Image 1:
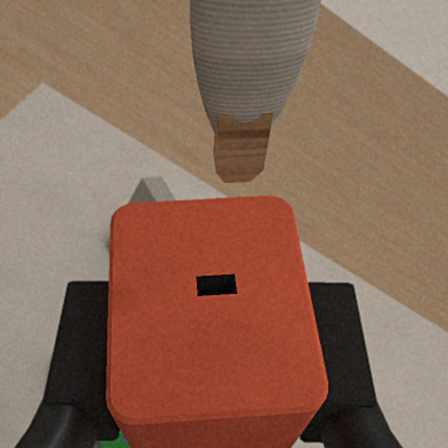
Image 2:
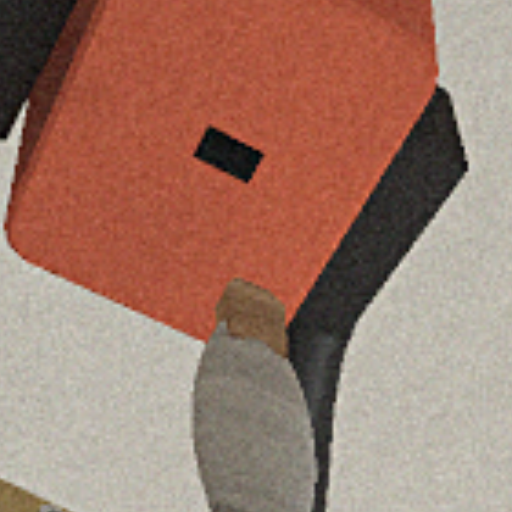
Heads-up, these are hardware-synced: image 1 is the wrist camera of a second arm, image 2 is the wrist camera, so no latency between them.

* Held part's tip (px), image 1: [236, 177]
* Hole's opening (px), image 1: [216, 284]
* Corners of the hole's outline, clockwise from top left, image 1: [195, 276], [234, 273], [237, 293], [197, 296]
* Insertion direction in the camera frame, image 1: [0.00, 0.49, 0.87]
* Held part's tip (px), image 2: [249, 290]
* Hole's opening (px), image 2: [228, 155]
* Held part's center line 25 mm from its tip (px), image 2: [256, 494]
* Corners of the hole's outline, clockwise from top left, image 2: [208, 124], [265, 153], [248, 184], [191, 156]
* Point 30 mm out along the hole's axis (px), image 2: [217, 369]
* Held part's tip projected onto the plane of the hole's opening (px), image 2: [253, 151]
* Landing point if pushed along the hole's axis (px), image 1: [228, 275]
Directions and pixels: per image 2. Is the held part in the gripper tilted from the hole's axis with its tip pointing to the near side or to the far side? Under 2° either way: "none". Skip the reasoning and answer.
none
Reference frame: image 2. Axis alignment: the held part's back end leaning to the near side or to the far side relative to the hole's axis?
Near side
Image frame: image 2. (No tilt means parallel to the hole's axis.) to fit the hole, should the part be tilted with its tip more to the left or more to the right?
right
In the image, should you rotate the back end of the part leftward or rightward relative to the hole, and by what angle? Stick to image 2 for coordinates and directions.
Leftward, 2°
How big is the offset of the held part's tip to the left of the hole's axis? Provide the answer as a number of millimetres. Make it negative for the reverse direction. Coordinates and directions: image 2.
-2.2
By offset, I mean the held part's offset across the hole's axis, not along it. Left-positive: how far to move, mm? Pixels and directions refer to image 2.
2.2 mm
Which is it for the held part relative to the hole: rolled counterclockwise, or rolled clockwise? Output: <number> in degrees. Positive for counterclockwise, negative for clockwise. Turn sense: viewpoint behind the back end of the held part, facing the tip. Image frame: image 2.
1
